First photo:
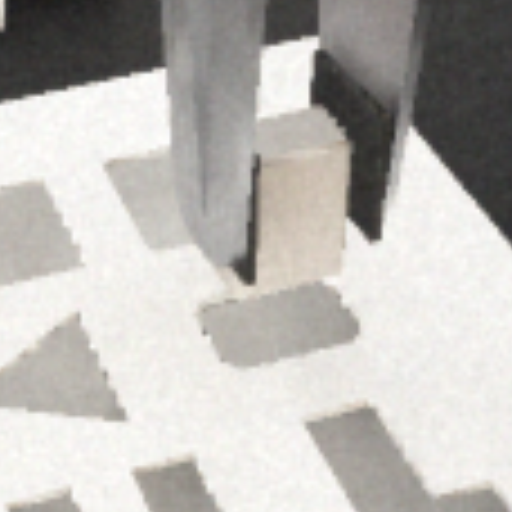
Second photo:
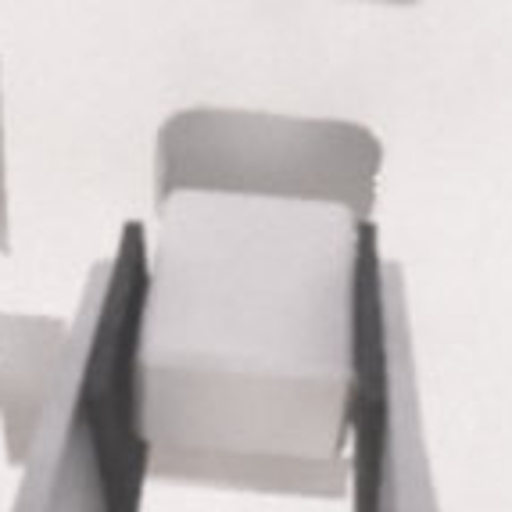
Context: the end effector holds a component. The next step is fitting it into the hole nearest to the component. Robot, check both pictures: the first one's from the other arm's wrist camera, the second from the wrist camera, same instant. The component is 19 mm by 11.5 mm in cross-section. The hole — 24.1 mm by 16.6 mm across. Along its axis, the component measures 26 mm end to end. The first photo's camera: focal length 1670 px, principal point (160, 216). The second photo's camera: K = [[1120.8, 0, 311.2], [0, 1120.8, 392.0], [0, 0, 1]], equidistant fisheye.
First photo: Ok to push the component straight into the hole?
Yes. It's lined up and straight, so push it straight in.
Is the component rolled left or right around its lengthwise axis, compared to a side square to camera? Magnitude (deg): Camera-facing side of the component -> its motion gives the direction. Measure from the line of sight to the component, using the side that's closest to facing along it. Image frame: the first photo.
24° right
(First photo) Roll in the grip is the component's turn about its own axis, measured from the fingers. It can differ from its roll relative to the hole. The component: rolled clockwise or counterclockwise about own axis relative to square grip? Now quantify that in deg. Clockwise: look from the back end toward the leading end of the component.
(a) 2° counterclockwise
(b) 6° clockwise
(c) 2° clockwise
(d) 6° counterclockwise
b
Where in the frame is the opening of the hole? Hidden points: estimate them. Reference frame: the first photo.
(279, 318)
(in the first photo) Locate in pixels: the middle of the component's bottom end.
(276, 269)
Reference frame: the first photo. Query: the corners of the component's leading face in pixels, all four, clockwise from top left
(214, 263), (313, 239), (338, 275), (237, 301)
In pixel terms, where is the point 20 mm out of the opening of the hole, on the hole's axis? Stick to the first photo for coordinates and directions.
(283, 220)
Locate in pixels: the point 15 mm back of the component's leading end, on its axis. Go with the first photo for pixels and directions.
(279, 193)
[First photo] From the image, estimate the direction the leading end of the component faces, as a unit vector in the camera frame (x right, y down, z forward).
[0.01, 0.79, 0.62]
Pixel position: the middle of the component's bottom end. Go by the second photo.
(256, 236)
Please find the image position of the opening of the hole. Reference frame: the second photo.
(270, 182)
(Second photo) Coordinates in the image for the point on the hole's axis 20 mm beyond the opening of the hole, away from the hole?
(262, 294)
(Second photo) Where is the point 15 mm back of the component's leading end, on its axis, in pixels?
(249, 330)
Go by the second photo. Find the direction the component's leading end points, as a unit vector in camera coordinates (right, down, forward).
[0.01, -0.69, 0.72]
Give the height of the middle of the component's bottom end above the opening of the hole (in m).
0.0105
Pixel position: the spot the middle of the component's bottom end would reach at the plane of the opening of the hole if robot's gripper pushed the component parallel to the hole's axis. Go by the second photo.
(261, 181)
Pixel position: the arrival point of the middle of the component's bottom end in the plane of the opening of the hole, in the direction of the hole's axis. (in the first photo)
(274, 320)
